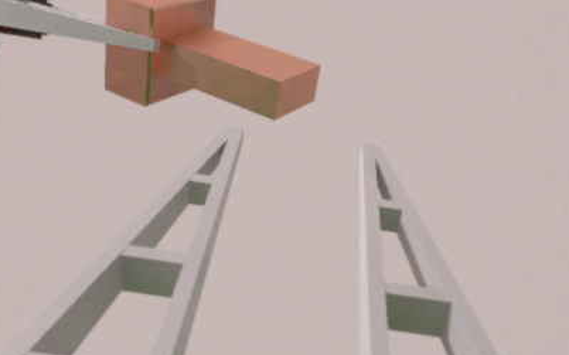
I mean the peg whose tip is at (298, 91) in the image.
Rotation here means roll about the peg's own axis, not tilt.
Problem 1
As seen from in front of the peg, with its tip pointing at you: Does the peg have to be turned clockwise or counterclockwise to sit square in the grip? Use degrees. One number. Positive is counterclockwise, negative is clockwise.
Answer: -19

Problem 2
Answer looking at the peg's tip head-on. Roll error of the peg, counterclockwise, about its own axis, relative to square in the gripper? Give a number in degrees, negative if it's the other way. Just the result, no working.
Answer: 19

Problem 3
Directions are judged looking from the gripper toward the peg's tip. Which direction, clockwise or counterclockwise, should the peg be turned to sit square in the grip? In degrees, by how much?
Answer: 19 deg counterclockwise

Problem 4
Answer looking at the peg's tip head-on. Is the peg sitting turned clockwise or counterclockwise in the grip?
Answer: counterclockwise
